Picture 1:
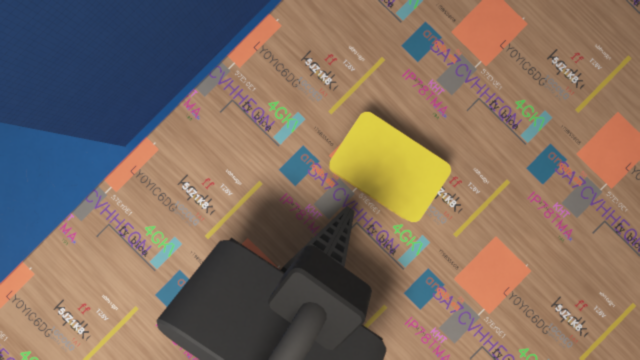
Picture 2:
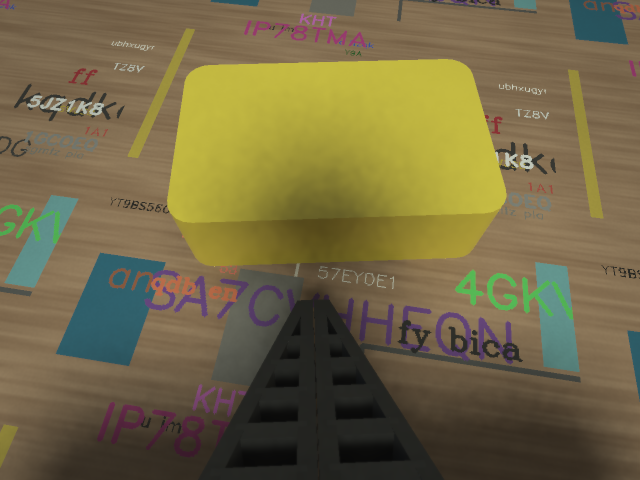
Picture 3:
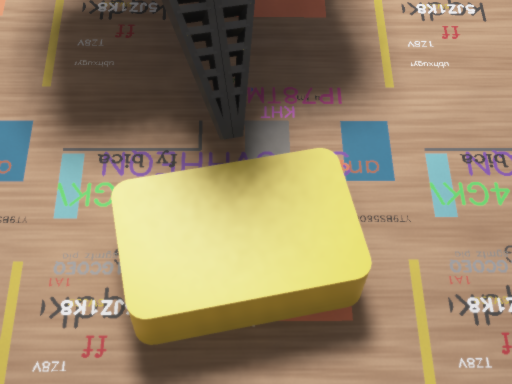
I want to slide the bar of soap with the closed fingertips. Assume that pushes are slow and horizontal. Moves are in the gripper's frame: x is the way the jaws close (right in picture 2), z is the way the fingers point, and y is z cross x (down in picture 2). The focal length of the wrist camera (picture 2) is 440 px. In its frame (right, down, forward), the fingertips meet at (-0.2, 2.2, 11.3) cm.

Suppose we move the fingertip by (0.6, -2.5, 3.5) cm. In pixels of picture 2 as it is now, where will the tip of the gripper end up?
(328, 188)

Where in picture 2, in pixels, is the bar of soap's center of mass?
(332, 160)

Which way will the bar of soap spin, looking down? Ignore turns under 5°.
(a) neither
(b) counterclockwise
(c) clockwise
a

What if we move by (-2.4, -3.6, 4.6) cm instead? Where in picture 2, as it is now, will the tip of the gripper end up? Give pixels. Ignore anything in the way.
(232, 146)
